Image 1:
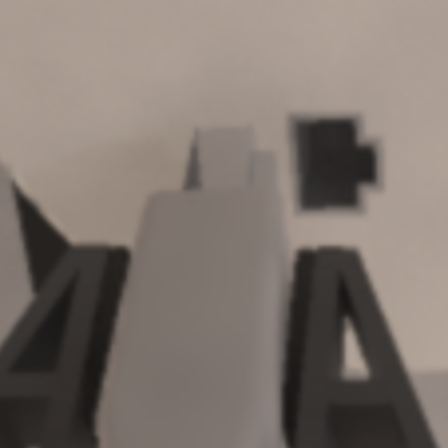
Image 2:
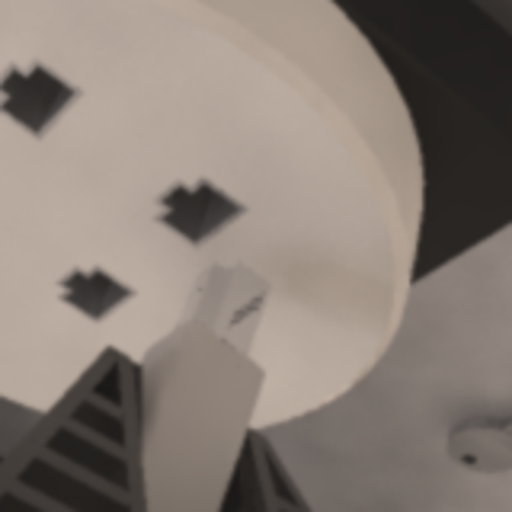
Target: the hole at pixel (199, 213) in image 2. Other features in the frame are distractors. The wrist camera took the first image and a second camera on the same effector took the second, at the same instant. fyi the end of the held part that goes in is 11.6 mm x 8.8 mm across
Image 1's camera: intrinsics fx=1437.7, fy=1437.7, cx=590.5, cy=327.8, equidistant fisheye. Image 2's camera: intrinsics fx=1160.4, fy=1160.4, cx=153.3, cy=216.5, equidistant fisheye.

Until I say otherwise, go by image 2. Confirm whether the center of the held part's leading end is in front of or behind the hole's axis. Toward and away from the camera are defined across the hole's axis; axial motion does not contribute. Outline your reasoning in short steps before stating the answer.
Image 2: tip at [234, 287], hole at [199, 213]
Image 1: tip at [229, 171], hole at [327, 165]
Let g be the gap along the axis, d the offset away from image 2's camera, and s the offset to the right in image 2
s ≈ 8.5 mm
In image 2 it looks 8.9 mm out along the axis: 0.74 g + 0.67 d - 0.02 s = 8.9
In image 1 it looks 2.1 mm out along the axis: 0.5 g - 0.72 d + 0.48 s = 2.1
Solving: g = 6.0 mm, d = 6.9 mm
Final answer: Behind
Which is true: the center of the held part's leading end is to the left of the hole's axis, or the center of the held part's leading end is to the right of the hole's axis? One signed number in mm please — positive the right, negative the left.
8.5
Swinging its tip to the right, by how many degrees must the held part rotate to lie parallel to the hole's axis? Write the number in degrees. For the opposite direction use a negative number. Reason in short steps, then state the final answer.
Tip at [234, 287]
30 mm back along its center line: [174, 442]
If it were straight, that would be at [183, 448]
The difference has a component of 10.8 px to the left
At about 7.22 px/mm, that's 10.8 / 7.22 = 1.5 mm
Its back end leans asin(1.5 / 30) = 3° that way, so its tip points to the right
Final answer: -3
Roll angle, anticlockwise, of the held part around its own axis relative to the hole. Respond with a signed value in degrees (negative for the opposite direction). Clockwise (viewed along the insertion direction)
1
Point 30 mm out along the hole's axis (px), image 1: [308, 314]
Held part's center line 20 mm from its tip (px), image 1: [215, 269]
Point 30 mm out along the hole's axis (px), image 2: [145, 368]
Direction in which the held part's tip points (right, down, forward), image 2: [0.32, -0.68, 0.66]
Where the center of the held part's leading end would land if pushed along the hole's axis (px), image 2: [242, 259]
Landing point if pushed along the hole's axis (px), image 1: [235, 145]
